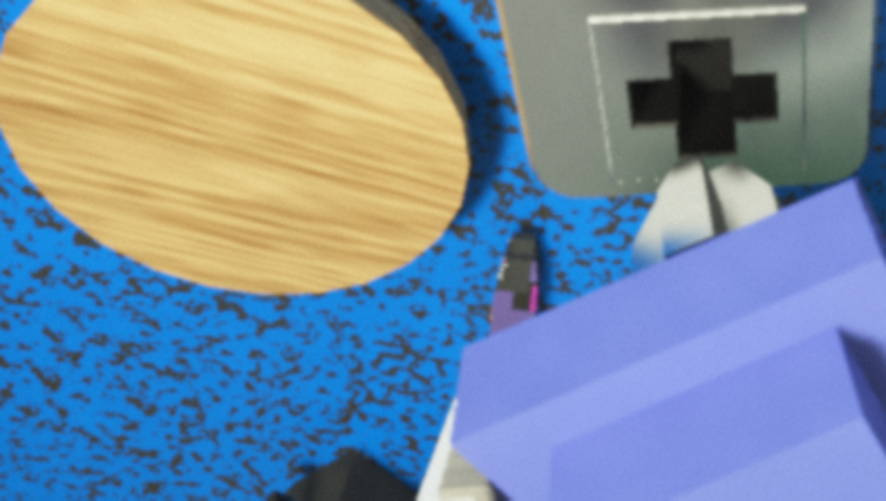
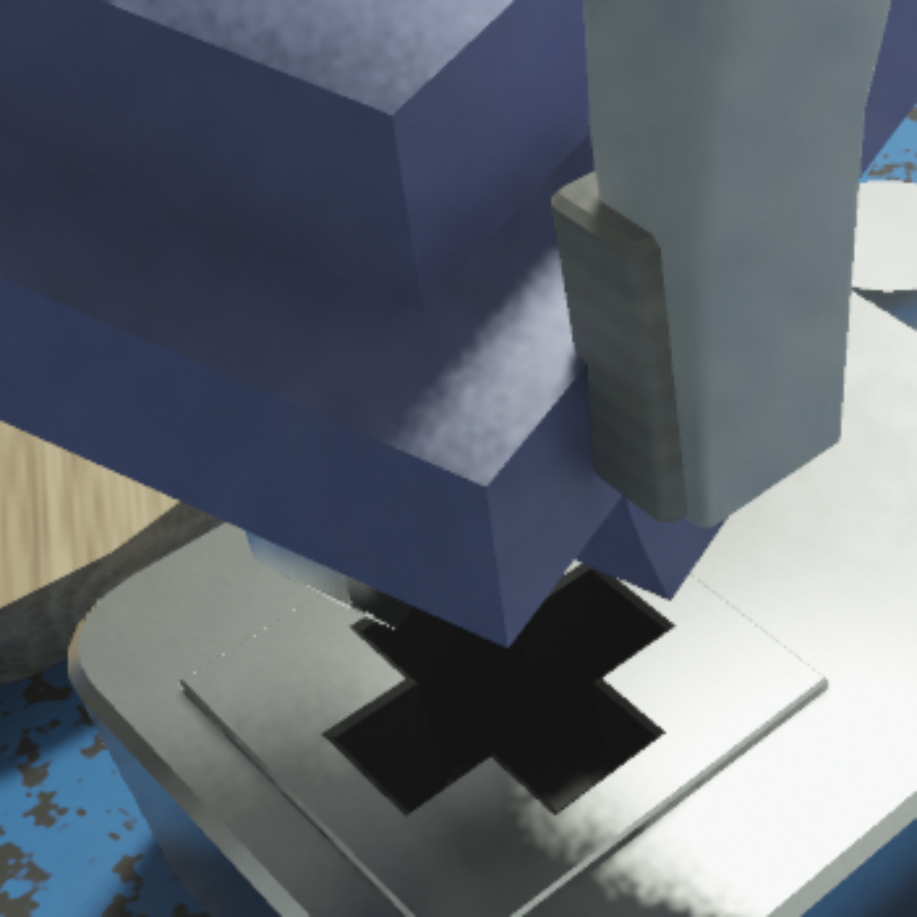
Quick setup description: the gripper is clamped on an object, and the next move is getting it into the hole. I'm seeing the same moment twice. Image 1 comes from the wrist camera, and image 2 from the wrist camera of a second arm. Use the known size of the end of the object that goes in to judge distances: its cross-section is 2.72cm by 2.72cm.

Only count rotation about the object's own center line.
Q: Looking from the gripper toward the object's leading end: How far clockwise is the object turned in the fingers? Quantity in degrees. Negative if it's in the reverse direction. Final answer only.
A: -20

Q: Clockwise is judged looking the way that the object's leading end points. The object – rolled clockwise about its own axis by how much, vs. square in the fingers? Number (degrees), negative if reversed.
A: -20

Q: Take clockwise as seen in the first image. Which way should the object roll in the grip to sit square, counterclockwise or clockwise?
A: Clockwise

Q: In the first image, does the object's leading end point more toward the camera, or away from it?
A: Away

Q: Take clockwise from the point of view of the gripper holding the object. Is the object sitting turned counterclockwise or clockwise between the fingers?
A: Counterclockwise
